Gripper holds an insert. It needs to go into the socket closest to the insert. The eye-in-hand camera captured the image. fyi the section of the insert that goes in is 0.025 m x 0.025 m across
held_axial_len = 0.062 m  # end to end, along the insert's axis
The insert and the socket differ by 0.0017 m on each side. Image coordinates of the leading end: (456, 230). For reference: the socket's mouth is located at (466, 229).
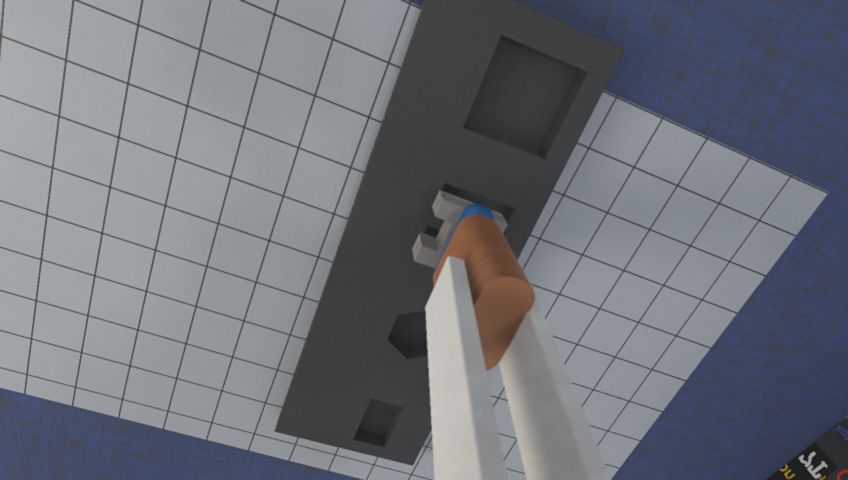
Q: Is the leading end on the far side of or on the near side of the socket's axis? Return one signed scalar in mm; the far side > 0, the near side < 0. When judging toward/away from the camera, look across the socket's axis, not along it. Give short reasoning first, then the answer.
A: Leading end at (456, 230), socket at (466, 229)
Gap along the axis ≈ 10.3 mm
Pushed straight in, it lands at (453, 219)
Its miss has a component of 12.4 px to the near side
Scale that way ≈ 2.35 px/mm
Offset = 12.4 / 2.35 = 5.3 mm
So: -5.3
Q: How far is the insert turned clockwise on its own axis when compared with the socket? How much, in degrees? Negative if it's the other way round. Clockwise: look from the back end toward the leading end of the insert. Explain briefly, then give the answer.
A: Across its leading end, its midline runs from (426, 219) to (484, 240)
Matched to the socket, that would run from (426, 220) to (484, 239)
So it's rolled about 2° clockwise
So: 2
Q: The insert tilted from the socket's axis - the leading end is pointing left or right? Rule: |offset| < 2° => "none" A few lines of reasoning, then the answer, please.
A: Leading end at (456, 230)
50 mm back along its center line: (482, 302)
If it were straight, that would be at (472, 299)
The difference has a component of 9.6 px right
At about 3.51 px/mm, that's 9.6 / 3.51 = 2.7 mm
Its back end leans asin(2.7 / 50) = 3° that way, so its leading end points left
So: left
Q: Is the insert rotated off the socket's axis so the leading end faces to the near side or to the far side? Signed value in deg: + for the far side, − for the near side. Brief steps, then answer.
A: If it were straight, the insert would be seen about 24° from end-on
It's seen about 26° from end-on
Its back end leans 26 - 24 = 2° to the far side, so its leading end points to the near side
So: -2
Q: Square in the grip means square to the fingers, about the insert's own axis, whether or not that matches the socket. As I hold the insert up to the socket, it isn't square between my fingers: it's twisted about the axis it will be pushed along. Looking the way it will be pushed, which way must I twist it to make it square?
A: Counterclockwise
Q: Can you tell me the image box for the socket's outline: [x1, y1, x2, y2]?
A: [421, 186, 510, 268]
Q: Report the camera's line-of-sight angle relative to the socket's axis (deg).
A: 24
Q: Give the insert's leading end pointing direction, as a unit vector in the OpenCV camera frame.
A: [-0.11, -0.44, 0.89]
